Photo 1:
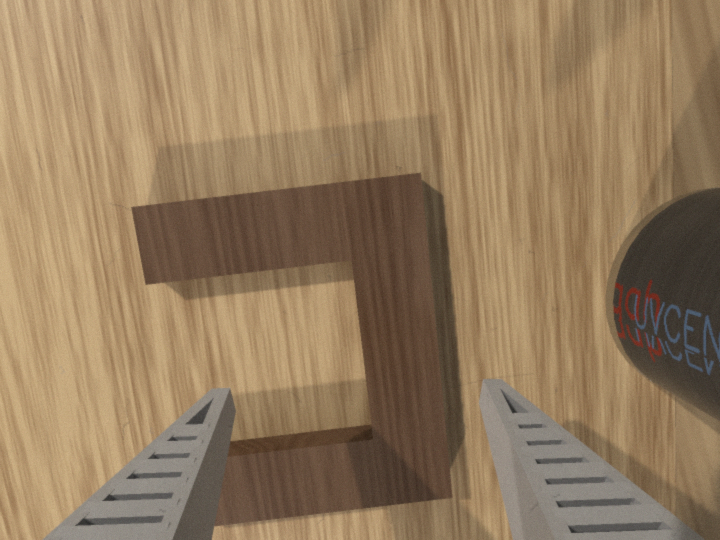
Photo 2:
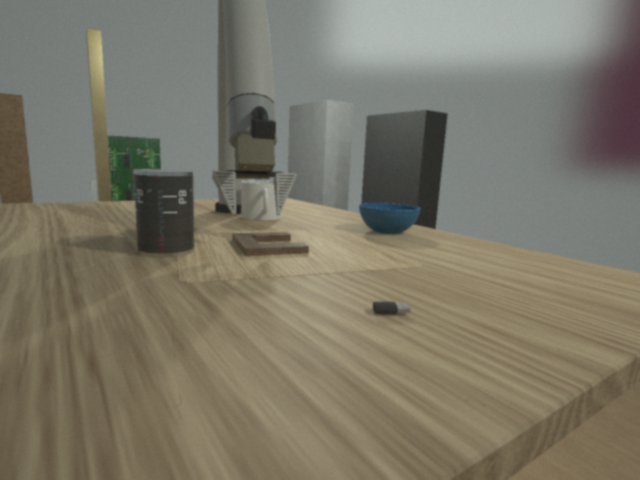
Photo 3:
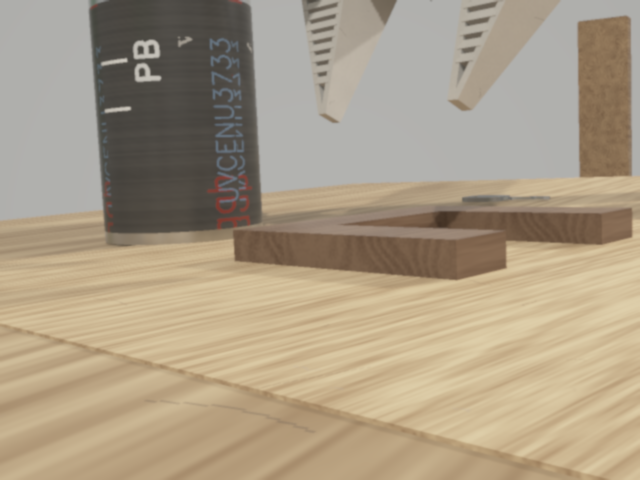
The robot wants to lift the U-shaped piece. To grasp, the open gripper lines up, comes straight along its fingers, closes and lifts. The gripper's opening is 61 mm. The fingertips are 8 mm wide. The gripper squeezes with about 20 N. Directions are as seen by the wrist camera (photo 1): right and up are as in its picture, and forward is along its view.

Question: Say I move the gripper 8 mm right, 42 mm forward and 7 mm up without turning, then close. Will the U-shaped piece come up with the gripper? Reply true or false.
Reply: true
